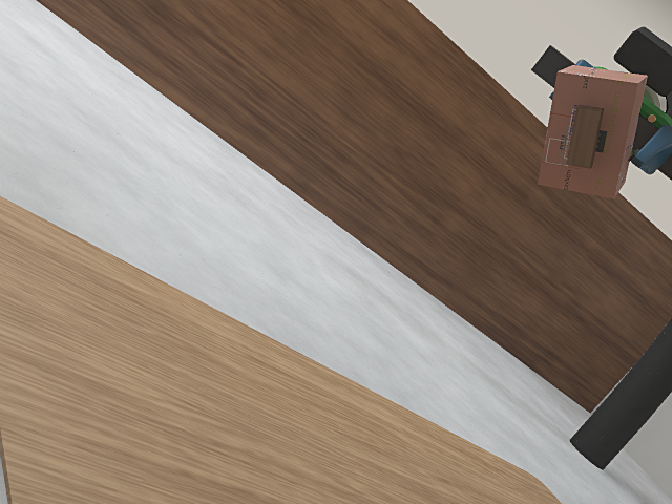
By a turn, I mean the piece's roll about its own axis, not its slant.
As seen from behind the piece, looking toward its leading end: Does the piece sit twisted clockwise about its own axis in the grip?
Yes
